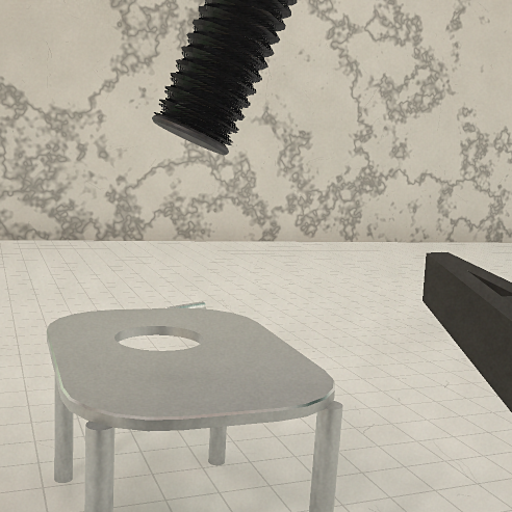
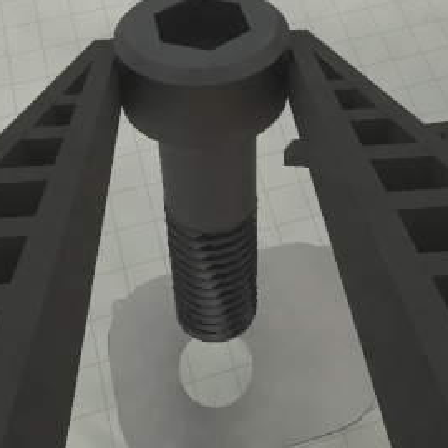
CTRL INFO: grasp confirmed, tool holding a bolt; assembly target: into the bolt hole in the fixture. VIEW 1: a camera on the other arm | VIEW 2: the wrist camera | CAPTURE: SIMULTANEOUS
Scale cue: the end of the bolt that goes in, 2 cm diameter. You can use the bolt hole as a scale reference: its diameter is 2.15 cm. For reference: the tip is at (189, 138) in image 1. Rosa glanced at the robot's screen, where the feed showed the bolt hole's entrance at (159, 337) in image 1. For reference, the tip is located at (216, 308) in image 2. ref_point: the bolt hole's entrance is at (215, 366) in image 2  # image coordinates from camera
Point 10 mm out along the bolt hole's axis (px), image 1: (160, 297)
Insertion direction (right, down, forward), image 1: [-0.06, 0.98, 0.19]
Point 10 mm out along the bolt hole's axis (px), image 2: (216, 360)
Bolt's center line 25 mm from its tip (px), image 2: (212, 239)
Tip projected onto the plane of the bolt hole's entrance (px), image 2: (213, 347)
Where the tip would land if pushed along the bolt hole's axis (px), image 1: (181, 337)

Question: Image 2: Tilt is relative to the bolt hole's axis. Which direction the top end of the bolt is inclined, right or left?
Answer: It is inclined to the left.

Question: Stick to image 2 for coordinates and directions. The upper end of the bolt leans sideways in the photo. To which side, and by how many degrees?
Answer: Left, 4°

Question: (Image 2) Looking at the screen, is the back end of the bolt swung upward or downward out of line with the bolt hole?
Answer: upward

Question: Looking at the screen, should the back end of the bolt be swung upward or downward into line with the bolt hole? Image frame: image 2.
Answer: downward

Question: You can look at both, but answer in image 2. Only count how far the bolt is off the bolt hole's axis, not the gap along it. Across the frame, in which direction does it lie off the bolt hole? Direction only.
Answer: left

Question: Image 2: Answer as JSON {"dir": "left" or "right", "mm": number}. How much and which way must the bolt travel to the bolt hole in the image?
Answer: {"dir": "right", "mm": 1.0}

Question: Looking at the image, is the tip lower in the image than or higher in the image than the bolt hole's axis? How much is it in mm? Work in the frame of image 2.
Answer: 5.2 mm higher
